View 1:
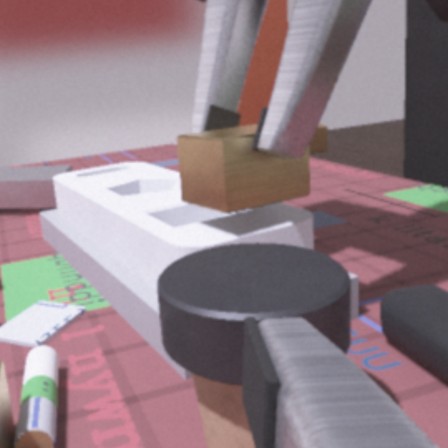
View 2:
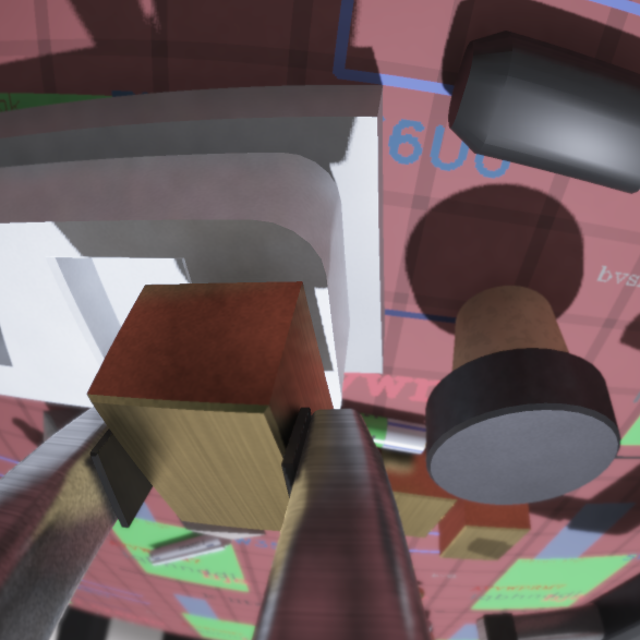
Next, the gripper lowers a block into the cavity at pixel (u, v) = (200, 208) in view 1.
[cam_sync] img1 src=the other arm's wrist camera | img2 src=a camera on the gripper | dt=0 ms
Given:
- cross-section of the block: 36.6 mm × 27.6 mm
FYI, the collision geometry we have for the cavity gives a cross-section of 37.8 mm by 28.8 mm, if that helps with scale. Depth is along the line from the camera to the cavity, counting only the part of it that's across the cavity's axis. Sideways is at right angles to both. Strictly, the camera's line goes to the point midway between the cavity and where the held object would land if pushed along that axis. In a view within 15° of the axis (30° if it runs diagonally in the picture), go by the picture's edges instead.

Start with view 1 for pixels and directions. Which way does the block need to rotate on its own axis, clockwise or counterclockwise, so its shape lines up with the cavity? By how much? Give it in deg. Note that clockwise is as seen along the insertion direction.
Clockwise, 4°
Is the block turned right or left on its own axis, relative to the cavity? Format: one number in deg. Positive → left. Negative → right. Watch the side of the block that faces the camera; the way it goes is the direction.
-4
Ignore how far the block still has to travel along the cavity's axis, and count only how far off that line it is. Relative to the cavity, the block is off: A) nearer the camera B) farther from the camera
A
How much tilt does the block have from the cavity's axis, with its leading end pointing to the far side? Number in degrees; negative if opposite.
-2
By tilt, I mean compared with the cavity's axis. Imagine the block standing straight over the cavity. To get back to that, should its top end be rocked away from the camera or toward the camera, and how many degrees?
Toward the camera, 2 degrees.
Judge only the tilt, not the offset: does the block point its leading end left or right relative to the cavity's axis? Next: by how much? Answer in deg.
Left, 1°
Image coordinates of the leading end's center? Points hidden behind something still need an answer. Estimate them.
(244, 199)
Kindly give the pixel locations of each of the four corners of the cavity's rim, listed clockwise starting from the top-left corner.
(143, 210), (221, 194), (260, 206), (175, 226)
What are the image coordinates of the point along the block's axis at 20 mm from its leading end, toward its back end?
(241, 144)
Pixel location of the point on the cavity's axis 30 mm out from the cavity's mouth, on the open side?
(194, 135)
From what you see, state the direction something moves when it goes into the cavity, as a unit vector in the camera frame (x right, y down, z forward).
[0.10, 0.97, 0.24]
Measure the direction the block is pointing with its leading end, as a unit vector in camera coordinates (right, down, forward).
[0.08, 0.98, 0.21]
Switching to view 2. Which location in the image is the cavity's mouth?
(140, 334)
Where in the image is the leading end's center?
(248, 359)
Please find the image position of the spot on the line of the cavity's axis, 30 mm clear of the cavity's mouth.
(89, 458)
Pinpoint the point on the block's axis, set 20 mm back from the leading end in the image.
(220, 452)
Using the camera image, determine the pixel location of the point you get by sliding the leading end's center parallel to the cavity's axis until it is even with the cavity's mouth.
(257, 326)
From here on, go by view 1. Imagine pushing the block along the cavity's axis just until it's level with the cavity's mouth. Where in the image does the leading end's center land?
(245, 220)
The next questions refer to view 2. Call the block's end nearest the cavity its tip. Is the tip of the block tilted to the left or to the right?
The tip is tilted to the right.
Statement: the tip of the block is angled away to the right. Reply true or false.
true
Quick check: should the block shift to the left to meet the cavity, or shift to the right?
It should shift to the left.
